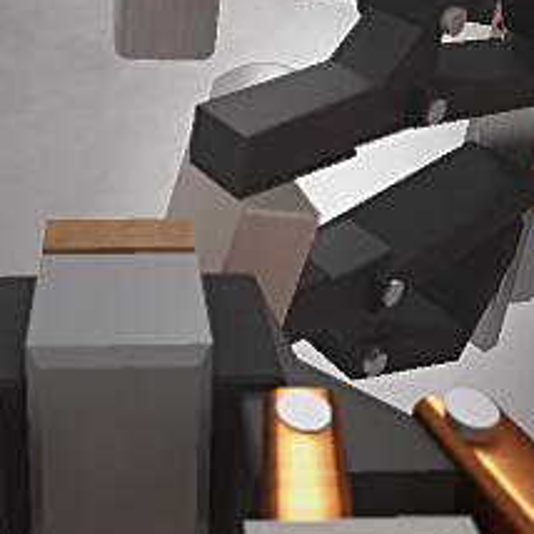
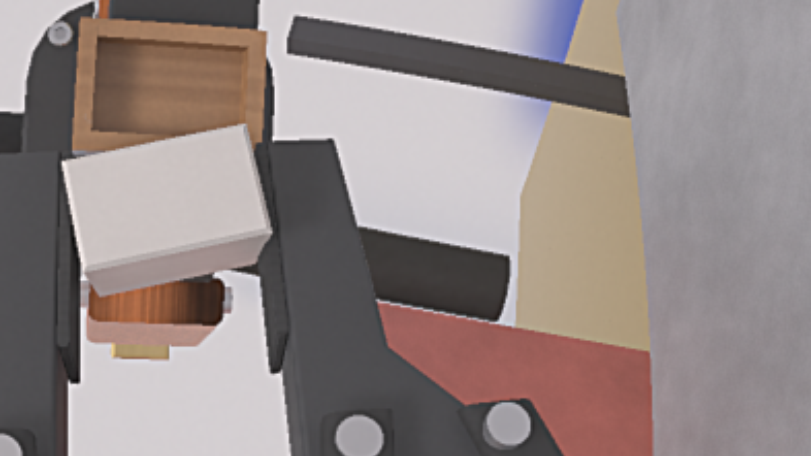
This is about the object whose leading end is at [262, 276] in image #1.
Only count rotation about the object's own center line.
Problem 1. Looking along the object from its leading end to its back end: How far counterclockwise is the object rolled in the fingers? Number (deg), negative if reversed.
-9.2

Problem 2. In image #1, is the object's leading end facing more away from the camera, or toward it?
toward
